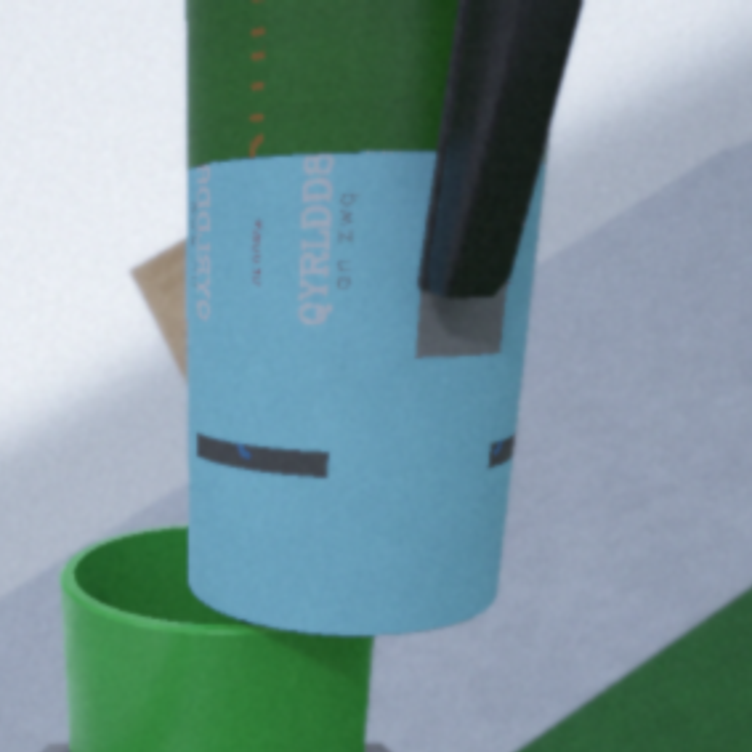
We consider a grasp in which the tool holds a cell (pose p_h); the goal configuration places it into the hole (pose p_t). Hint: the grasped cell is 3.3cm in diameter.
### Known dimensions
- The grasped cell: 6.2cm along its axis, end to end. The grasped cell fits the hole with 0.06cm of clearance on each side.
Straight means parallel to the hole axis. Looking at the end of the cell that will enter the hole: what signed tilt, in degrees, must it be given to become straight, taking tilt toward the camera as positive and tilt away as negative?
-2°
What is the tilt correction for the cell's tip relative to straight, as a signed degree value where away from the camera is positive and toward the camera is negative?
+2°
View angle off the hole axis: 70°
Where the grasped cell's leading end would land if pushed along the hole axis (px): (339, 593)
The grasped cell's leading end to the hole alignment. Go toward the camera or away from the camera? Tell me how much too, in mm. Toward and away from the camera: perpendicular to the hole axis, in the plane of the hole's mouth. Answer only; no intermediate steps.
Away, 6.9 mm
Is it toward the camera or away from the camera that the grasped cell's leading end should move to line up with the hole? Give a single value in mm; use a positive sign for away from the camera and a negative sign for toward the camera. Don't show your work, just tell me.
+6.9
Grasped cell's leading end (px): (339, 583)
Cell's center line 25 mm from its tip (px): (352, 344)
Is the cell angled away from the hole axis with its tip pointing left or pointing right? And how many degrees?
Right, 1°
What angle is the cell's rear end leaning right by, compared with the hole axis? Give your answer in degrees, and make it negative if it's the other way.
-1
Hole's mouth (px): (219, 568)
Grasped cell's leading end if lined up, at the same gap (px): (219, 558)
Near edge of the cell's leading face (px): (348, 638)
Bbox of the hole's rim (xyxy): [73, 526, 365, 624]
